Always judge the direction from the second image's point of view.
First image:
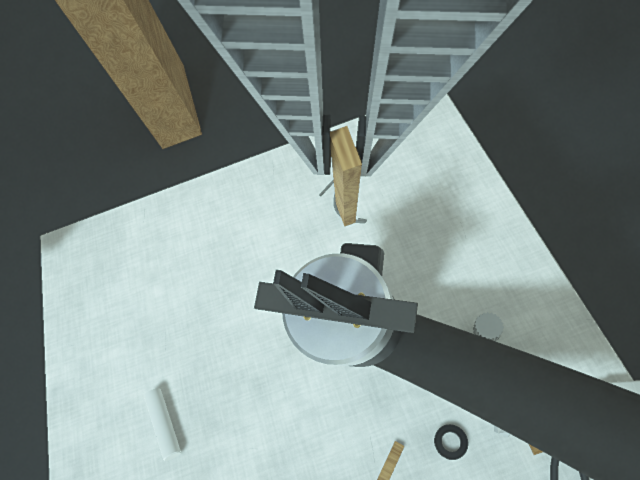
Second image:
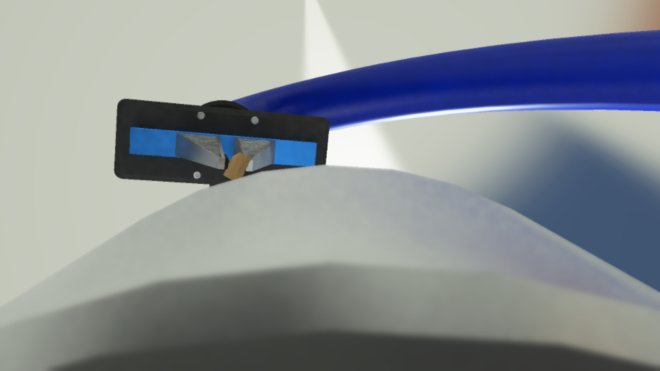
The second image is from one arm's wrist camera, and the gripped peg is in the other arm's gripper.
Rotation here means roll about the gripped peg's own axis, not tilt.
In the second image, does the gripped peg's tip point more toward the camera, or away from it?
toward
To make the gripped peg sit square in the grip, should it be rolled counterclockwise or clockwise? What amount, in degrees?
counterclockwise, 22°
